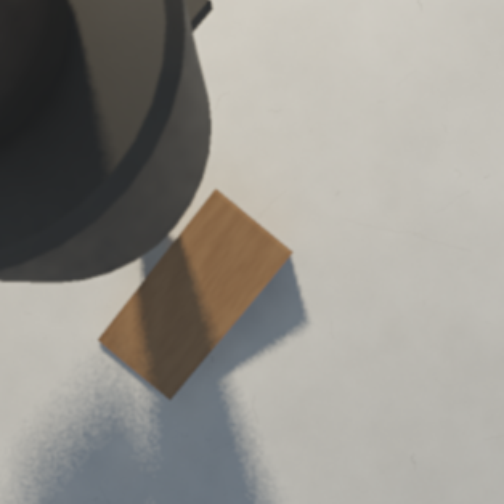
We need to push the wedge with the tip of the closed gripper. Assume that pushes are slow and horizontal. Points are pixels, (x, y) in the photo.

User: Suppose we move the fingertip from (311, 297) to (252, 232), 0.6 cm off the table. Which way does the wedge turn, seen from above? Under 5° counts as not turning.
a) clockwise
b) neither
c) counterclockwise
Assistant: c
